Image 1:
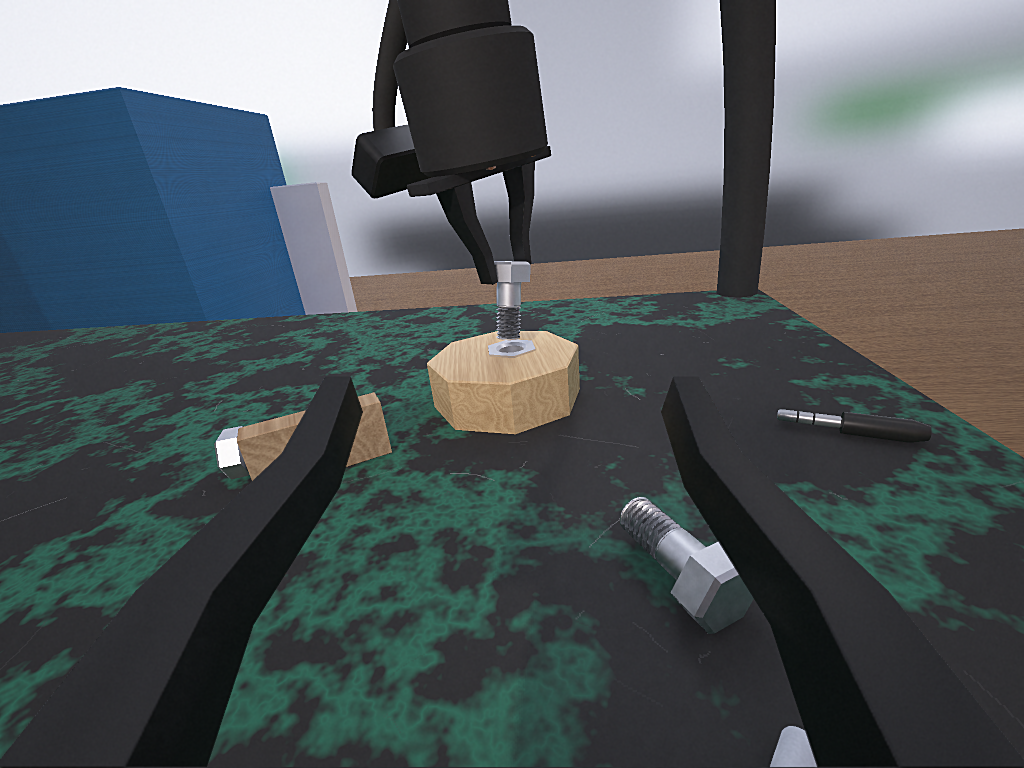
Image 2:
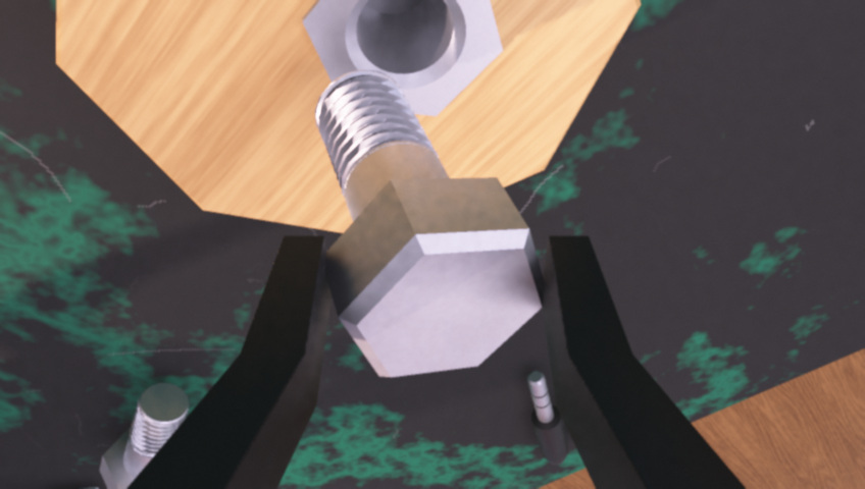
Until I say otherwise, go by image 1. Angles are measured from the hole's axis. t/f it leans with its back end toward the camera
false

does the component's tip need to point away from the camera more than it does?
yes

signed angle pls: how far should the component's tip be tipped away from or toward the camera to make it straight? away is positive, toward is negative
+8°

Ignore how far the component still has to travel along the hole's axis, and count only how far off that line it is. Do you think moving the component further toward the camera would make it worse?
Yes

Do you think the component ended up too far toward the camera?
Yes

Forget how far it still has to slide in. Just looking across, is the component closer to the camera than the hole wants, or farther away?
closer

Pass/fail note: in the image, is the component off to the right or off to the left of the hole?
Off to the left

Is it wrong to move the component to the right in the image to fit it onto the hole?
No

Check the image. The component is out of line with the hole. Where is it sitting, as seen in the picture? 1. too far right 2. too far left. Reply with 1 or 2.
2

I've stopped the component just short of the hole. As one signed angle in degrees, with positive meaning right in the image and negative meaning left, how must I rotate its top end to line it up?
-6°

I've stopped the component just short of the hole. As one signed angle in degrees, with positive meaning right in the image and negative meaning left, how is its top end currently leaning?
6°
